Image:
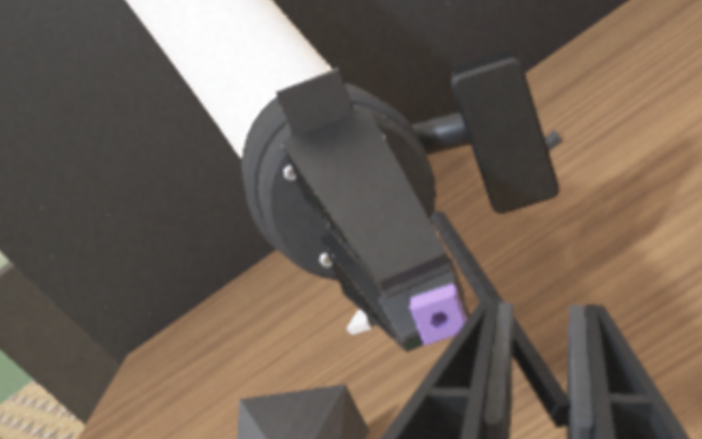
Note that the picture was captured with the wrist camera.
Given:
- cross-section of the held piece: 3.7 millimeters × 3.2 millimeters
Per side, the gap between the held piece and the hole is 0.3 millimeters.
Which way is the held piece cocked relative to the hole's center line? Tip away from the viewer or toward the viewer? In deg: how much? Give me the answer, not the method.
away, 1°
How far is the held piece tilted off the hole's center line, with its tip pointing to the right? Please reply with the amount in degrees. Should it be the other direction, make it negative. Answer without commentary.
-9
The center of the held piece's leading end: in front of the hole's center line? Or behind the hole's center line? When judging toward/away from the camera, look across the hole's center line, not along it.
in front
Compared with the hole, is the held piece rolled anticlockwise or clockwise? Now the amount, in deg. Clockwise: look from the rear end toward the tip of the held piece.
Hard to tell from this view: probably between 31° clockwise and 1° anticlockwise. A closer look or another angle would help.
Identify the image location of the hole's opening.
(439, 320)
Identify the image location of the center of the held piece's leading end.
(438, 218)
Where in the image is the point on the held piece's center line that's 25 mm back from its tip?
(463, 258)
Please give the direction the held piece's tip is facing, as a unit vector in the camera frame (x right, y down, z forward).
[-0.25, -0.24, 0.94]
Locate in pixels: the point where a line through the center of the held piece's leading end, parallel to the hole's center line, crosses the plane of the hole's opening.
(438, 207)
